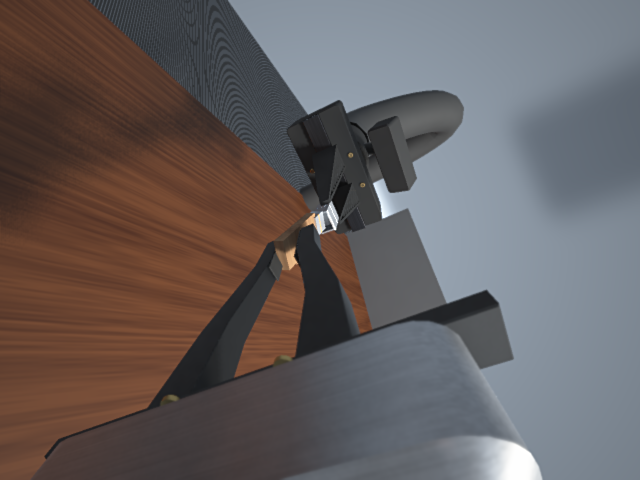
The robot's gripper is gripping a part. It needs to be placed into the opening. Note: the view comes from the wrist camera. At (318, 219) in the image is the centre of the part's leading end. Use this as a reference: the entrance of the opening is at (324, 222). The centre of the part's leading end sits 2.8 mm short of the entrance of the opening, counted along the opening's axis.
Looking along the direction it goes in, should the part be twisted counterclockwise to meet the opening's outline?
Yes.

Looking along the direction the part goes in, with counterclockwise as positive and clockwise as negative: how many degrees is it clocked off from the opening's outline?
-14°

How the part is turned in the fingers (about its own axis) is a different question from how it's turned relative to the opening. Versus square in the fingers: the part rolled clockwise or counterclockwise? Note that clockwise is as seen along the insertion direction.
Clockwise

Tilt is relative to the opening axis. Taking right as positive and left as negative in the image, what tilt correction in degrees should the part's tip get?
-12°

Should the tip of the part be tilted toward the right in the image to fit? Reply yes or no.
no
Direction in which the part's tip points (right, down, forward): [0.36, -0.42, 0.83]
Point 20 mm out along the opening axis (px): (319, 234)
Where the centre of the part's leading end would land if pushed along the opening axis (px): (319, 218)
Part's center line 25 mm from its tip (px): (305, 233)

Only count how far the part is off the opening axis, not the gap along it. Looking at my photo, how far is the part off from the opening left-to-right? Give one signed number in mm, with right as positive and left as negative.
-4.6 mm
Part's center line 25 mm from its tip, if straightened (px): (312, 234)
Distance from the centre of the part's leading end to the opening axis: 5.1 mm
